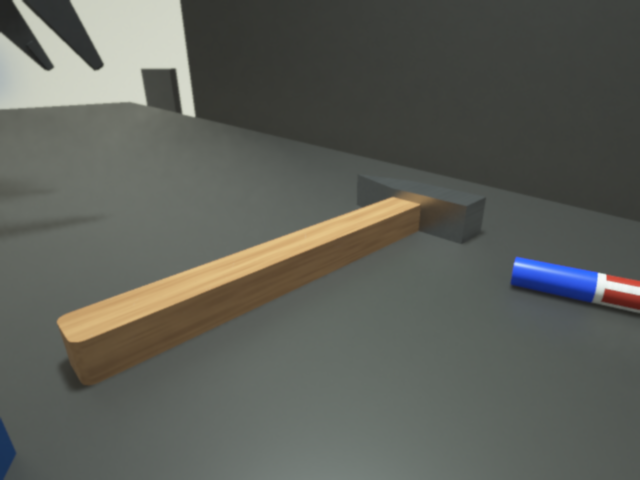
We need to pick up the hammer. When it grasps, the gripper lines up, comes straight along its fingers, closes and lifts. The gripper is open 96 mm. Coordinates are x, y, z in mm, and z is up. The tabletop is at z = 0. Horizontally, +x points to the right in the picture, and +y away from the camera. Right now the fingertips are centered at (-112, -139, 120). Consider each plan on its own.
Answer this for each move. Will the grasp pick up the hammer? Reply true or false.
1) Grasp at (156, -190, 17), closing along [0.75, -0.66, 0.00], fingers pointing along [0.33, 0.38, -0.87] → true
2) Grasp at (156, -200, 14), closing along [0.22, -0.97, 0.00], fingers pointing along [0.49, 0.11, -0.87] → false
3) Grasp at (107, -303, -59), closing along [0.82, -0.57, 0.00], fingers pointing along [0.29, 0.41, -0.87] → false
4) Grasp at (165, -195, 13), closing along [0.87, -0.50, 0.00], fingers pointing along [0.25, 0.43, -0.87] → true
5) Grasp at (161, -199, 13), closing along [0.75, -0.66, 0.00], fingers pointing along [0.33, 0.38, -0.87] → true
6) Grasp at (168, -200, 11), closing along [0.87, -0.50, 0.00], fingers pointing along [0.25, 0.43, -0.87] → true
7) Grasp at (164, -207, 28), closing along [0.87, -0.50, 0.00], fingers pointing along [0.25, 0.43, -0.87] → false
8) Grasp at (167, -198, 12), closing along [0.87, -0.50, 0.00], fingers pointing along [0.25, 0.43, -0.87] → true
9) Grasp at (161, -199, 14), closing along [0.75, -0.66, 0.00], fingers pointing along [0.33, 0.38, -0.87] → true
